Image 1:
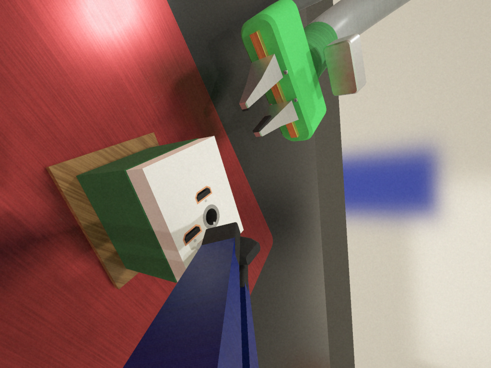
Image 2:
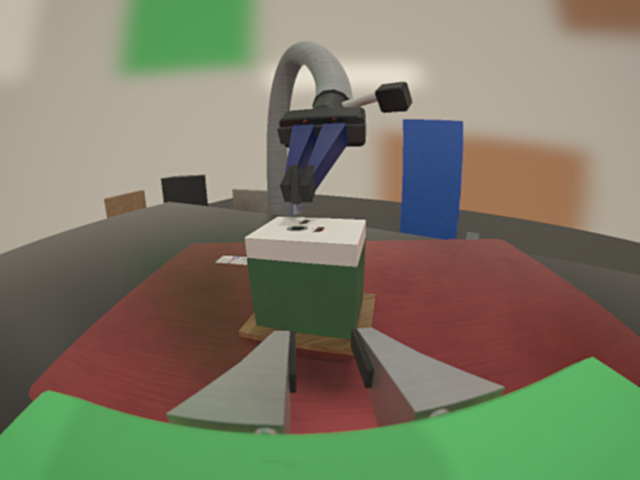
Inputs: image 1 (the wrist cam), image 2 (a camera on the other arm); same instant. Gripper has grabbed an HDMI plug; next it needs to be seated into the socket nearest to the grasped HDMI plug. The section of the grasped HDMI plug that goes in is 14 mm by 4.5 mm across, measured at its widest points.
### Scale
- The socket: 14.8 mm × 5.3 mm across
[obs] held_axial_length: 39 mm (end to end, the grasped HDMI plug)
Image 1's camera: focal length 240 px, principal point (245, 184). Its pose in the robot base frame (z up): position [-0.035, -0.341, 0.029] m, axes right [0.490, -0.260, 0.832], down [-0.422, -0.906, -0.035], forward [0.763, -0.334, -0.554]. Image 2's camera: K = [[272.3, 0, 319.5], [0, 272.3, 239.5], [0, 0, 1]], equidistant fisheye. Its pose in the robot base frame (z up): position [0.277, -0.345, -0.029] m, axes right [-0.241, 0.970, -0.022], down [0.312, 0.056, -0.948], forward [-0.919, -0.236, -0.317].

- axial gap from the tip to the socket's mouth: 7.6 mm
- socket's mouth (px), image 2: (304, 221)
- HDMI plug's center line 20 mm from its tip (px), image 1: (226, 247)
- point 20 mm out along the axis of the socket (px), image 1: (215, 236)
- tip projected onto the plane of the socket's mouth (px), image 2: (299, 221)

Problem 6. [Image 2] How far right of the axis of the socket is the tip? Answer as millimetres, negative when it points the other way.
-5.2

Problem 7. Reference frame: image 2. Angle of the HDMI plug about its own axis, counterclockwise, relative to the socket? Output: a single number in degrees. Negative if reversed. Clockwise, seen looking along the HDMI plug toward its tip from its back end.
+1

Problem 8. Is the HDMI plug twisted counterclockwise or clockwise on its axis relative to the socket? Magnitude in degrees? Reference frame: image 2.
1 deg counterclockwise

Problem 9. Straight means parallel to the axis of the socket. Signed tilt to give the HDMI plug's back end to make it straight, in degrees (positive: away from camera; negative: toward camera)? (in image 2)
-4°

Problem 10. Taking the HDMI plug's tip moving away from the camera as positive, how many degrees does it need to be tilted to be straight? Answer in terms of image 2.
4°
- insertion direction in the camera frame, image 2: [0.02, 0.95, 0.32]
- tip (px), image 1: (203, 241)

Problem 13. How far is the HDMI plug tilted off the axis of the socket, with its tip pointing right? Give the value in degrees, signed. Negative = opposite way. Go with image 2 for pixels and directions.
+1
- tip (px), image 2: (298, 213)
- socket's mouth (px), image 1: (192, 233)
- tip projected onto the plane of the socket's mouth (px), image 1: (194, 240)

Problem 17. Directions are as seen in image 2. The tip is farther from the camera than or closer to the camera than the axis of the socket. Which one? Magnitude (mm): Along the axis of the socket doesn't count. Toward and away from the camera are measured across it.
1.9 mm farther

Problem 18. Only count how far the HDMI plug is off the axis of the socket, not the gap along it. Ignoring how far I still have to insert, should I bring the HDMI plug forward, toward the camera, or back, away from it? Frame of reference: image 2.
I should bring it forward.
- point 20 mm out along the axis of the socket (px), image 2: (304, 199)

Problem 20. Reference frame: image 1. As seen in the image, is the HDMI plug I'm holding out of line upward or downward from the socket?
downward

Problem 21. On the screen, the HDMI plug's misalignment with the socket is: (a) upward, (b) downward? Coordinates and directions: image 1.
(b) downward
